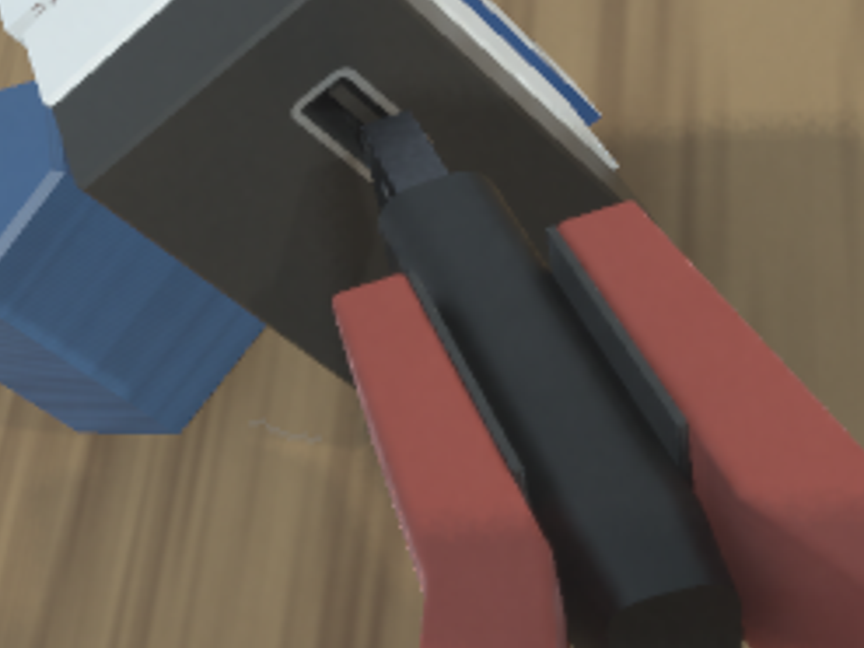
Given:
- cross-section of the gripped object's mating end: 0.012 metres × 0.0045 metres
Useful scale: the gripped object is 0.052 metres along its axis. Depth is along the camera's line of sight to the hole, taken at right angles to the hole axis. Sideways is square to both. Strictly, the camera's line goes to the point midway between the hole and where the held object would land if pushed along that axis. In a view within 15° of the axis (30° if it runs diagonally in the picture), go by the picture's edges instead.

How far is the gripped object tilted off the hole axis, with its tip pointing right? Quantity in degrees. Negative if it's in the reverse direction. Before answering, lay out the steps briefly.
Tip at (395, 165)
50 mm back along its center line: (660, 625)
If it were straight, that would be at (668, 620)
The difference has a component of 9.2 px left
At about 16.98 px/mm, that's 9.2 / 16.98 = 0.5 mm
Its tail end leans asin(0.5 / 50) = 1° that way, so its tip points right
Final answer: 1
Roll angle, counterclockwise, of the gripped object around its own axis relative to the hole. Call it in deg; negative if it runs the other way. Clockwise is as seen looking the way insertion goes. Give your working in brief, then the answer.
Across its tip, its midline runs from (370, 174) to (420, 157)
Matched to the hole, that would run from (374, 181) to (416, 149)
So it's rolled about 26° clockwise
Final answer: -26
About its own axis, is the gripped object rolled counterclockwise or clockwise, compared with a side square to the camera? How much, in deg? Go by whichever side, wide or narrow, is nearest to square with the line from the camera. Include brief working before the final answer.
Across its tip, its midline runs from (370, 174) to (420, 157)
Square to the camera, that would run from (371, 177) to (419, 153)
So it's rolled about 11° clockwise
Final answer: clockwise, 11°
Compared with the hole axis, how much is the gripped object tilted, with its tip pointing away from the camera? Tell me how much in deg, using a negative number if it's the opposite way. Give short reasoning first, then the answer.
If it were straight, the gripped object would be seen about 42° from end-on
It's seen about 43° from end-on
Its tail end leans 43 - 42 = 1° away from the camera, so its tip points toward the camera
Final answer: -1
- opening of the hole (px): (362, 127)
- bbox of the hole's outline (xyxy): [297, 73, 425, 178]
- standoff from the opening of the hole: 7.2 mm
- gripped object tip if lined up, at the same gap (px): (388, 172)
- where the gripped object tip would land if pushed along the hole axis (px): (368, 121)
